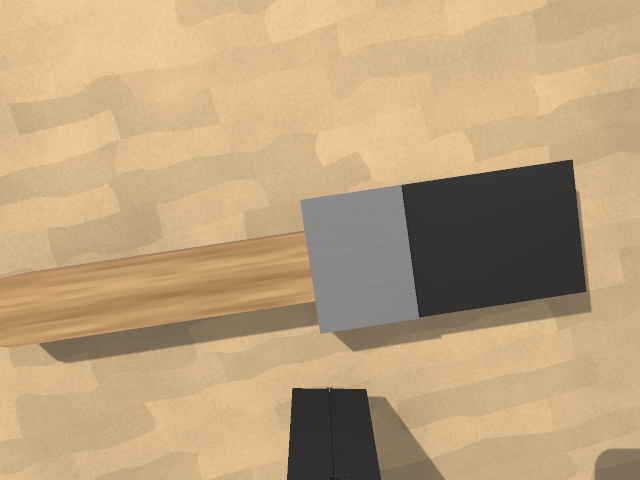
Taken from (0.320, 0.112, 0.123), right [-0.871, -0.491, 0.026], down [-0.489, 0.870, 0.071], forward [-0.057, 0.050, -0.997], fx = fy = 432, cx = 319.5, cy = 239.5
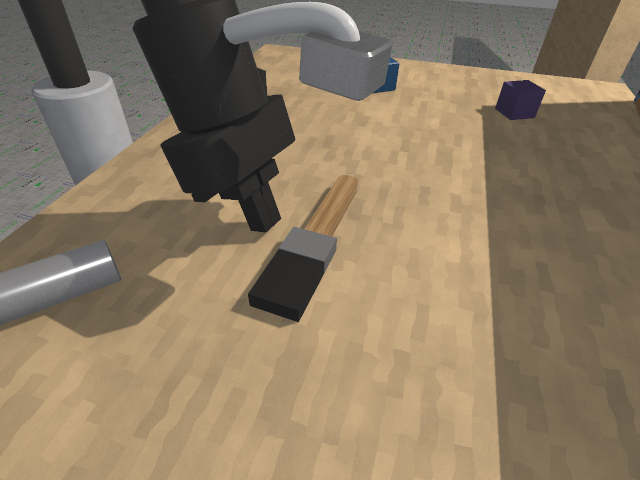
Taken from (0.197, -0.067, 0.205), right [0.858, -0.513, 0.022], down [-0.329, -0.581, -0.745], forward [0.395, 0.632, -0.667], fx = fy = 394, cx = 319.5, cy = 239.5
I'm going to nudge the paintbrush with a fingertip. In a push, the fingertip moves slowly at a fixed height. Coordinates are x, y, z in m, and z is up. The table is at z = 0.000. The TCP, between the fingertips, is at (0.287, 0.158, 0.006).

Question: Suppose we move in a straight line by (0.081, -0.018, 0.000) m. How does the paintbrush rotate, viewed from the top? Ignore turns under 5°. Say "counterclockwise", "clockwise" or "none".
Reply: clockwise

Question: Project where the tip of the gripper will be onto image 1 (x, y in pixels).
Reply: (97, 209)

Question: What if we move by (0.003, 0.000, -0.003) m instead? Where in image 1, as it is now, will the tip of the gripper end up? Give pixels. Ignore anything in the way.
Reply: (319, 400)
